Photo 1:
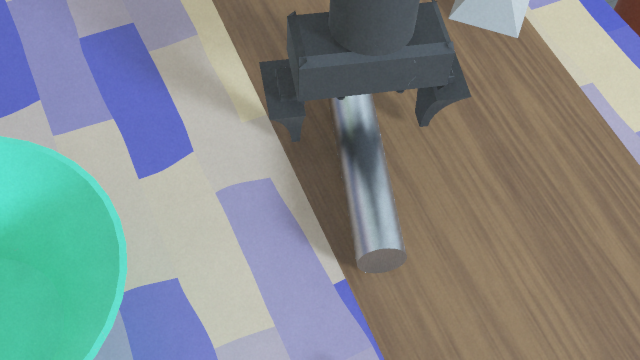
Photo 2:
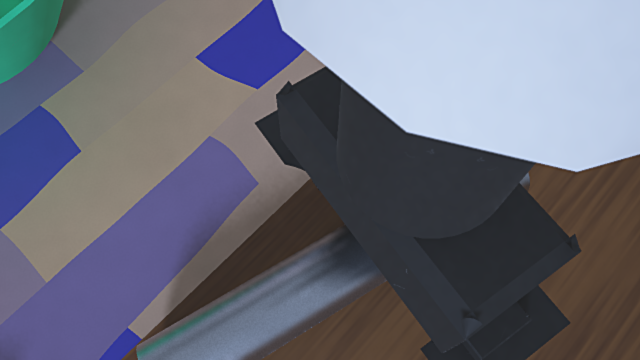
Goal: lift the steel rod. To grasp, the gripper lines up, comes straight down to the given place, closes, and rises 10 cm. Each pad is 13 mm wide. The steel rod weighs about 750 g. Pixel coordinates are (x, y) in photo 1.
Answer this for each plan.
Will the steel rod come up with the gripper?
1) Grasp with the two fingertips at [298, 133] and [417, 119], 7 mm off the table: Yes
